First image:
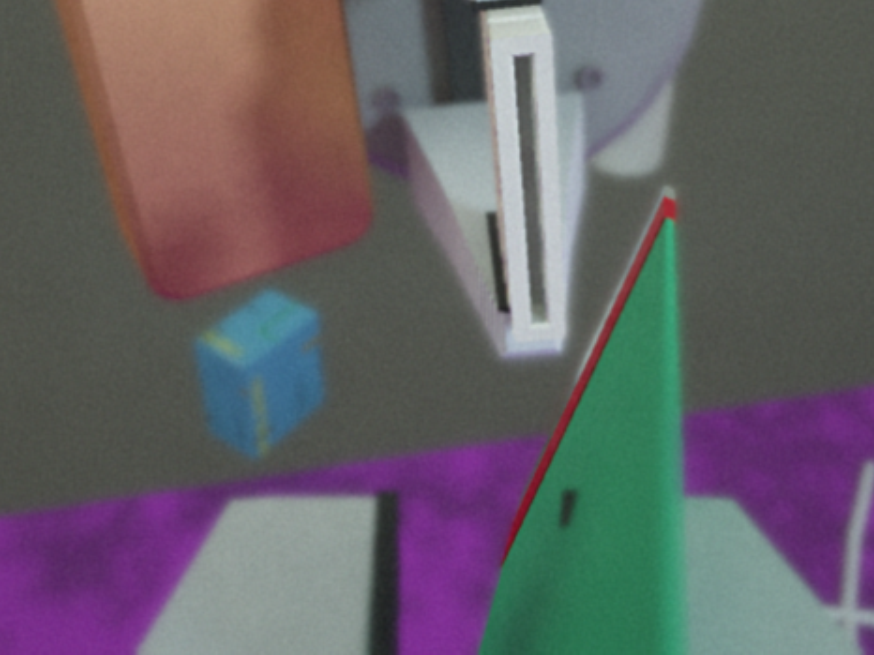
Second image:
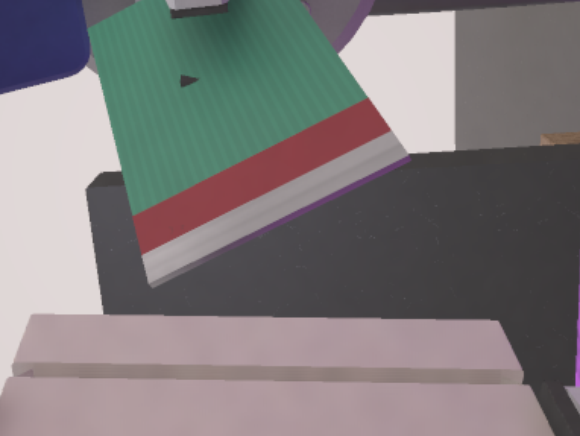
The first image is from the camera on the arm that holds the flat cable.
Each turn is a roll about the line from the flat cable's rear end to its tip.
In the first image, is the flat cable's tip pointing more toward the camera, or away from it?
away
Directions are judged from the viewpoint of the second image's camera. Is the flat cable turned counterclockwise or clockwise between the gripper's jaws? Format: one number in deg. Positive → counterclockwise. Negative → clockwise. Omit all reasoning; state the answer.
20
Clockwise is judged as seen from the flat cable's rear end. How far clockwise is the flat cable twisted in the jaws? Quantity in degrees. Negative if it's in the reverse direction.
20
